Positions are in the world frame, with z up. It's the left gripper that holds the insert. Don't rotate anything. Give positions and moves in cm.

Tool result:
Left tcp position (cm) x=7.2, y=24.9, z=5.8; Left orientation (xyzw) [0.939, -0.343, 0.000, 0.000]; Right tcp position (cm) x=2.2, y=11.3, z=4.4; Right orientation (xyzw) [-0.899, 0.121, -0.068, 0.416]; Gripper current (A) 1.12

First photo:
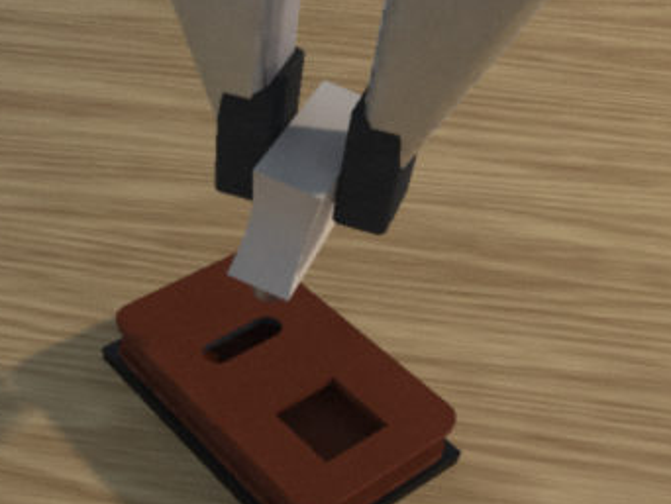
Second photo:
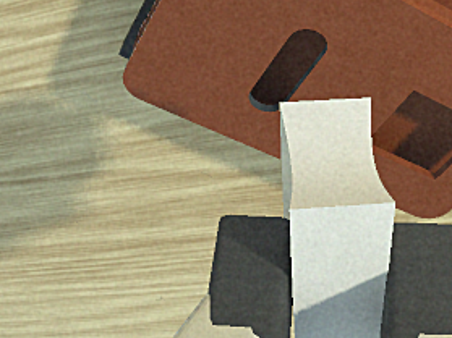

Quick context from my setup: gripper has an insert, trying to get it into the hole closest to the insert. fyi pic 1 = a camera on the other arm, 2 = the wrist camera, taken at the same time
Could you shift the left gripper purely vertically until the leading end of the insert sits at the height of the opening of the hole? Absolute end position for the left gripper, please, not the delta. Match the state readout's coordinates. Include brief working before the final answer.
Now at x=7.2, y=24.9, z=5.8
Move by x=0.0, y=0.0, z=-2.2
x: 7.2 + 0.0 = 7.2
y: 24.9 + 0.0 = 24.9
z: 5.8 - 2.2 = 3.6
Final answer: x=7.2, y=24.9, z=3.6

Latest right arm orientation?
[-0.899, 0.121, -0.068, 0.416]
